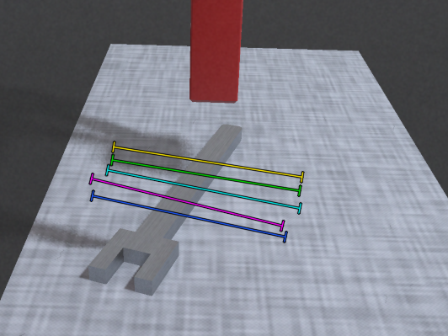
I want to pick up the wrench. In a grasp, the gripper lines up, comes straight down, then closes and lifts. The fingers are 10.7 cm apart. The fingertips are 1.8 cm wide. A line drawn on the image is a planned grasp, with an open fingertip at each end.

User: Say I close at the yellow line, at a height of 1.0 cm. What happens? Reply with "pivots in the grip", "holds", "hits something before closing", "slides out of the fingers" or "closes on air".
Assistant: closes on air
